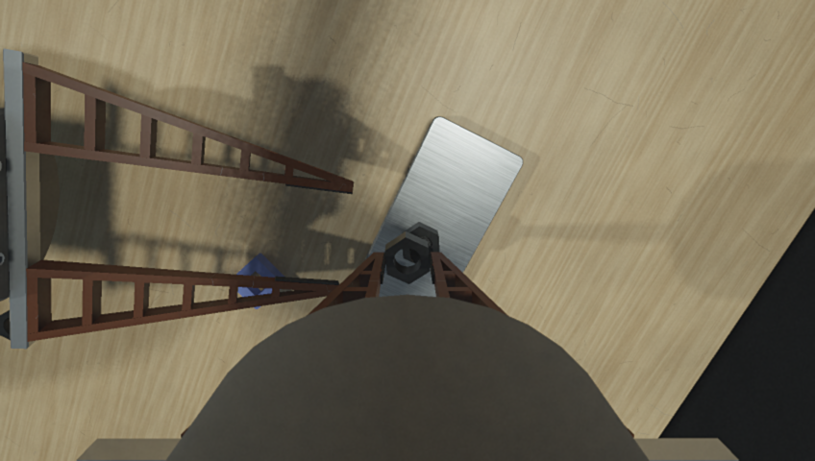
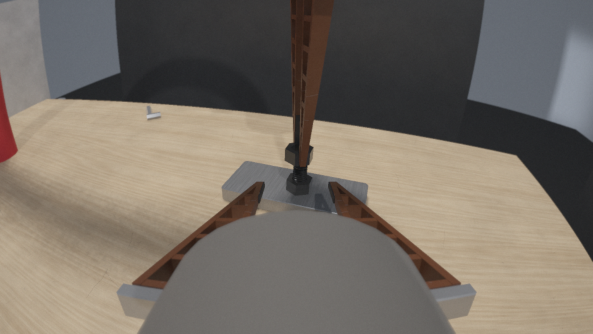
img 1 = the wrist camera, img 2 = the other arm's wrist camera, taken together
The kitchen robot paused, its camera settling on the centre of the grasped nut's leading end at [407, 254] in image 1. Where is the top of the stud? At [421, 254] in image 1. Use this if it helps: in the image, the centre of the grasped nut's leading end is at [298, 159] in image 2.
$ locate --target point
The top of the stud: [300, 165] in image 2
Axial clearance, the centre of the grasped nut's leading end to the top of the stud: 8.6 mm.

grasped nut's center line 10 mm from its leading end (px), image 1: [407, 261]
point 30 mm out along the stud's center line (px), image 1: [423, 276]
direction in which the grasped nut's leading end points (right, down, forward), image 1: [0.00, -0.26, 0.97]
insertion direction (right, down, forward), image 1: [0.00, -0.26, 0.97]
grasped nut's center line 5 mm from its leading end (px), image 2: [299, 154]
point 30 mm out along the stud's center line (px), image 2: [302, 130]
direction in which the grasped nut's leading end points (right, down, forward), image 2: [-0.05, 0.87, 0.50]
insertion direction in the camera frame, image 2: [-0.05, 0.86, 0.50]
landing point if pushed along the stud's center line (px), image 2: [298, 169]
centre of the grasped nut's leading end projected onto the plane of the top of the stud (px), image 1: [407, 248]
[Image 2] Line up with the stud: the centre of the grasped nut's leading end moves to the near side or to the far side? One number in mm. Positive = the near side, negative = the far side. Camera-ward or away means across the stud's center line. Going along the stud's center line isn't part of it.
-7
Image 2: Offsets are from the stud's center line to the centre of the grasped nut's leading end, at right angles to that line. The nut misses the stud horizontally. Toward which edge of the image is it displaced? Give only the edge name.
left
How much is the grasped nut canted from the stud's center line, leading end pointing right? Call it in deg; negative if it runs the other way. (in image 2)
0
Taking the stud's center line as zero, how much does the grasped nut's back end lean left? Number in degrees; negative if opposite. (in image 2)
0
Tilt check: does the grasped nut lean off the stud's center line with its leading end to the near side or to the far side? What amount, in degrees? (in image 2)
0°
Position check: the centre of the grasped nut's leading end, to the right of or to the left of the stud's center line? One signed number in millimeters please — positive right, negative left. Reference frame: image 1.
-7
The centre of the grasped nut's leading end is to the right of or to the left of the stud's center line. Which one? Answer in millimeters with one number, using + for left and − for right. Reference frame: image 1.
7
